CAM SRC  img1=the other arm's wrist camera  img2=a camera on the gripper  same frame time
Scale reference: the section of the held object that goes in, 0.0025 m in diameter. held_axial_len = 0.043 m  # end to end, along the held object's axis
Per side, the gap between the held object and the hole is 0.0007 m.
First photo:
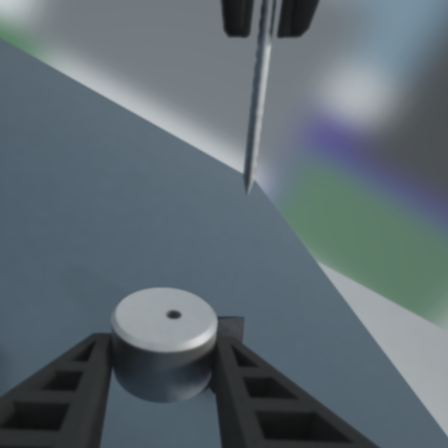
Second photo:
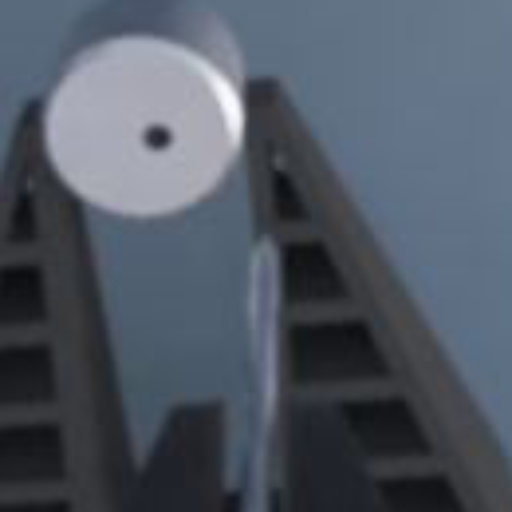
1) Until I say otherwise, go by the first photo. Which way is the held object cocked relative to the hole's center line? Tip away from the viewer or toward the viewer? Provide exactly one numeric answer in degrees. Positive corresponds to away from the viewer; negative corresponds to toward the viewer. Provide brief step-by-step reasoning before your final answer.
If it were straight, the held object would be seen about 73° from end-on
It's seen about 76° from end-on
Its tail end leans 76 - 73 = 3° away from the viewer, so its tip points toward the viewer
So: -3
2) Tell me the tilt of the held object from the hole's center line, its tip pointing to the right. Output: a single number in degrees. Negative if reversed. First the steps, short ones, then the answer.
Tip at (247, 195)
30 mm back along its center line: (266, 22)
If it were straight, that would be at (271, 21)
The difference has a component of 4.0 px to the left
At about 6.08 px/mm, that's 4.0 / 6.08 = 0.7 mm
Its tail end leans asin(0.7 / 30) = 1° that way, so its tip points to the right
So: 1
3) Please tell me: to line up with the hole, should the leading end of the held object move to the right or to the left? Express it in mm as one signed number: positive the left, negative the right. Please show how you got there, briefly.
Tip at (247, 195), hole at (173, 314)
Gap along the axis ≈ 28.4 mm
Pushed straight in, it lands at (231, 309)
Its miss has a component of 56.7 px to the right
Scale that way ≈ 4.23 px/mm
Offset = 56.7 / 4.23 = 13.4 mm
So: 13.4
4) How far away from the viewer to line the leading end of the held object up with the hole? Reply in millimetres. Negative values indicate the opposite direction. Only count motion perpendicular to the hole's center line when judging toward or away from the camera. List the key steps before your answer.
The first photo: tip at (247, 195), hole at (173, 314)
The second photo: tip at (266, 236), hole at (157, 137)
Let g be the gap along the axis, d the offset away from the first photo's camera, and s the offset to the right in the first photo
s ≈ 13.4 mm
In the first photo it looks 25.3 mm out along the axis: 0.82 g + 0.57 d - 0.05 s = 25.3
In the second photo it looks 8.1 mm out along the axis: 0.49 g - 0.86 d - 0.13 s = 8.1
Solving: g = 28.4 mm, d = 4.7 mm
So: -4.7
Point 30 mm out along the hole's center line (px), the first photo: (180, 190)
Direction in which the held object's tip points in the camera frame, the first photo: [0.00, 0.90, 0.44]
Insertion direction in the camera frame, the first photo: [-0.01, 0.87, 0.49]
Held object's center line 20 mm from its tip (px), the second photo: (261, 357)
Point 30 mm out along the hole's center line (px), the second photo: (134, 283)
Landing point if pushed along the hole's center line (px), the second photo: (266, 105)
